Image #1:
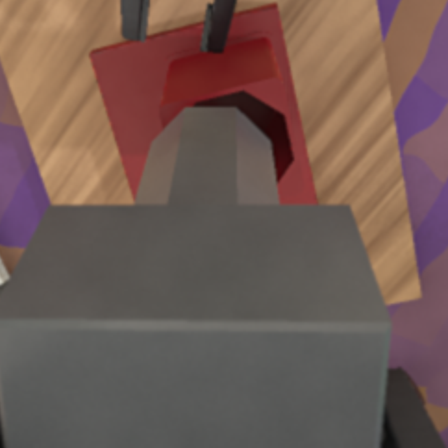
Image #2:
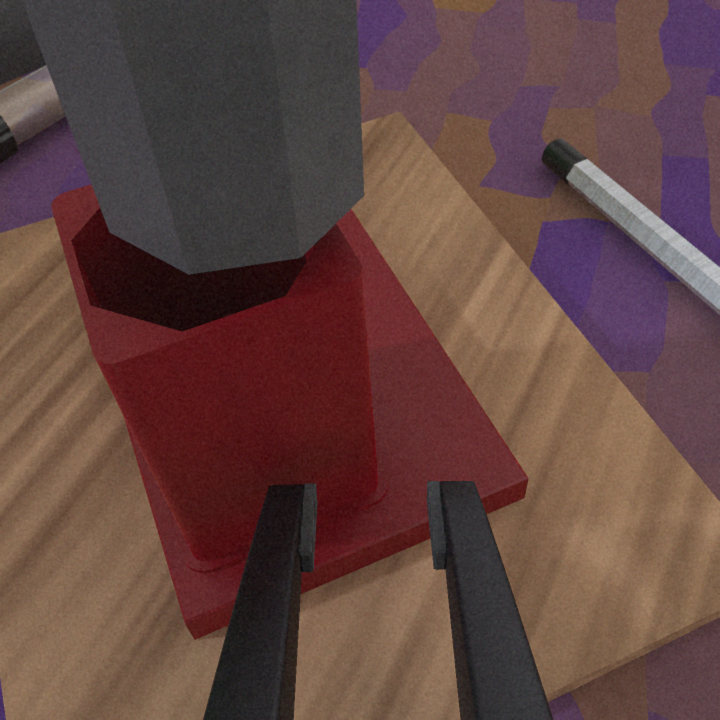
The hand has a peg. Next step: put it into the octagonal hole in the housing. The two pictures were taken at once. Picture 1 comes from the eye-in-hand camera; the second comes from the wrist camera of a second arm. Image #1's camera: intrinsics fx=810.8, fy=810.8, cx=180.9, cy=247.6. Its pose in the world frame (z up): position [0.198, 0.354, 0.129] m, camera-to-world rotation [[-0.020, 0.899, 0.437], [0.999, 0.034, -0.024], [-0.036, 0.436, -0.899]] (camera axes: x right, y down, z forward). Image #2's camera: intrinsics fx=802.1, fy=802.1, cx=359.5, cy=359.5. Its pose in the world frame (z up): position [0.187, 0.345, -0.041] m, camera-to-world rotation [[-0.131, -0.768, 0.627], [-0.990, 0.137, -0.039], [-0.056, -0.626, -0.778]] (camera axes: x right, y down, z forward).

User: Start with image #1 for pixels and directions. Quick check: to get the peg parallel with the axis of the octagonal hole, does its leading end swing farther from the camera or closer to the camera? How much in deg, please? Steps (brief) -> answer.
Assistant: If it were straight, the peg would be seen about 20° from end-on
It's seen about 19° from end-on
Its tail end leans 20 - 19 = 1° closer to the camera, so its leading end points farther from the camera
Answer: Closer, 1 deg

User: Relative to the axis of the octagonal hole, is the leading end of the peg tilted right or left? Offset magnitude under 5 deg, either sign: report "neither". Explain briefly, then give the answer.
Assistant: Leading end at (211, 164)
50 mm back along its center line: (206, 226)
If it were straight, that would be at (210, 229)
The difference has a component of 3.4 px left
At about 3.75 px/mm, that's 3.4 / 3.75 = 0.9 mm
Its tail end leans asin(0.9 / 50) = 1° that way, so its leading end points right
Answer: neither

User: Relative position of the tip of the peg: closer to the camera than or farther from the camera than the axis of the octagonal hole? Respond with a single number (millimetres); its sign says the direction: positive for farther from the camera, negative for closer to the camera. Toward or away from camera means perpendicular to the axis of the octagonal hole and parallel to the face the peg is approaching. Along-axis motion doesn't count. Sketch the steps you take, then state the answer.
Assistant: Image #1: leading end at (211, 164), octagonal hole at (233, 150)
Image #2: leading end at (234, 180), octagonal hole at (198, 233)
Let g be the gap along the axis, d the offset away from image #1's camera, and s the offset to the right in image #1
s ≈ -7.3 mm
In image #1 it looks 3.9 mm out along the axis: 0.33 g + 0.94 d + 0.04 s = 3.9
In image #2 it looks 6.5 mm out along the axis: 0.76 g + 0.64 d + 0.07 s = 6.5
Solving: g = 7.8 mm, d = 1.7 mm
Answer: 1.7
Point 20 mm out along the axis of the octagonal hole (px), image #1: (234, 172)
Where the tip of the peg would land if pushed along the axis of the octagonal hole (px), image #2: (243, 218)
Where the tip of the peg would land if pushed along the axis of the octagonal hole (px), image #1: (211, 156)

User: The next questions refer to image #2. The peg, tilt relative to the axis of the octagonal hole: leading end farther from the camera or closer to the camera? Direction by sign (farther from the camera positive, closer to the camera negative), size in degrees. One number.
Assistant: 1
